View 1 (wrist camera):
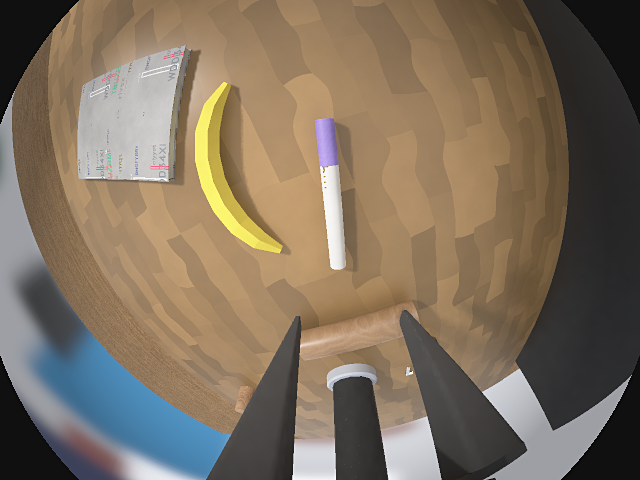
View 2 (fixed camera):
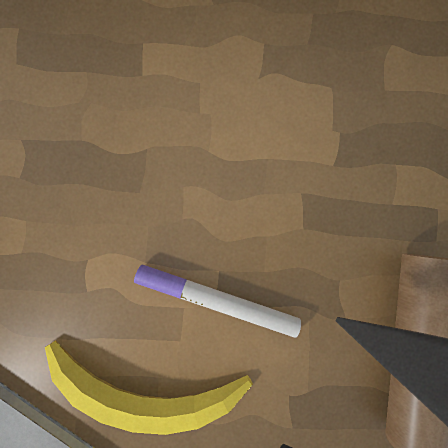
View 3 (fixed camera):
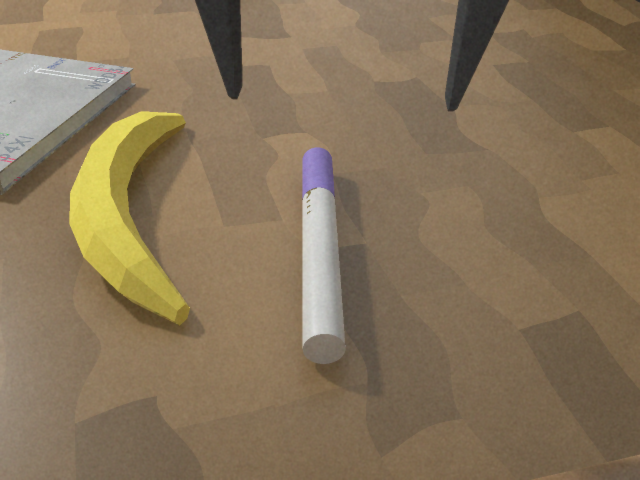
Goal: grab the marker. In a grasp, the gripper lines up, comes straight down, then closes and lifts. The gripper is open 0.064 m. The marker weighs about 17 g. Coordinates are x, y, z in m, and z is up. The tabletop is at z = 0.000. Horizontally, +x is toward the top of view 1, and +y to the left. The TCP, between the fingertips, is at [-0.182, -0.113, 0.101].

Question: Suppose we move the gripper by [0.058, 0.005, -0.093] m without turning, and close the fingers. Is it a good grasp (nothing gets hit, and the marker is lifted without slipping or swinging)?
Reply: Yes
